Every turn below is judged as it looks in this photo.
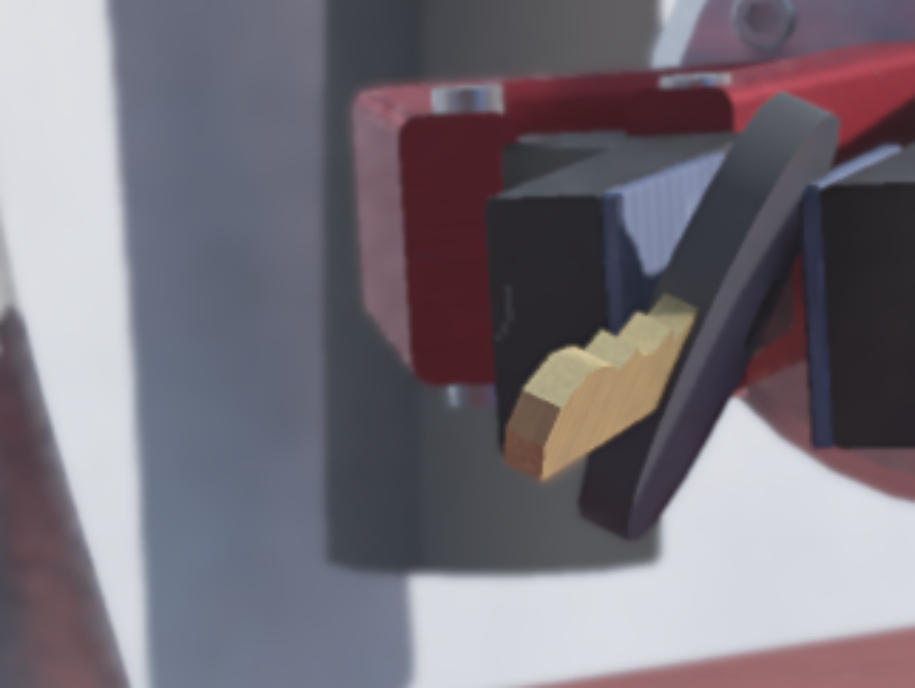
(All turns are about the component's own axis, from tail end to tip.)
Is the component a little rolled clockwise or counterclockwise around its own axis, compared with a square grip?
Clockwise
